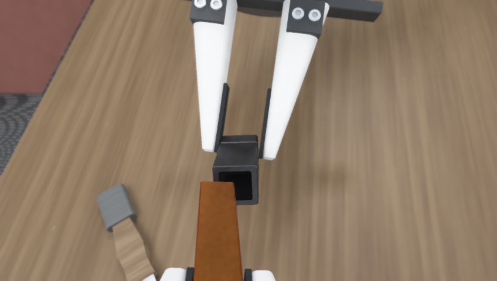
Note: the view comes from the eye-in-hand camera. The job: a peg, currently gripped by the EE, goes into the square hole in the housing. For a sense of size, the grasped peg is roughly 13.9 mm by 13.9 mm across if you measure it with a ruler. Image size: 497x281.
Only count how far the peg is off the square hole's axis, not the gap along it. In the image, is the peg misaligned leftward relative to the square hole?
Yes
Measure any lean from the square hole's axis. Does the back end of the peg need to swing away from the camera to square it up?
No
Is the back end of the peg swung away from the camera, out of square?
Yes
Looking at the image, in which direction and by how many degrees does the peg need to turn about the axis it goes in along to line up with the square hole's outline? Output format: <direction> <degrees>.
counterclockwise 7
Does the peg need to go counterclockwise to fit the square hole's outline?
Yes
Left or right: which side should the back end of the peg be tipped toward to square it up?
Left
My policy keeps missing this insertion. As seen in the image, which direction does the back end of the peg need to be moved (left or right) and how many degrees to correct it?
Left, 7 degrees
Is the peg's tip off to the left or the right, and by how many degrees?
The left, 7°
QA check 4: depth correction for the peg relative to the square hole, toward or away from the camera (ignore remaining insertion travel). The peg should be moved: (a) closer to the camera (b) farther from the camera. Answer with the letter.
a
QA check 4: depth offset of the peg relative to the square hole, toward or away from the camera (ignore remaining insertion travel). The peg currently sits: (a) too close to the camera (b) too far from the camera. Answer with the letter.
b
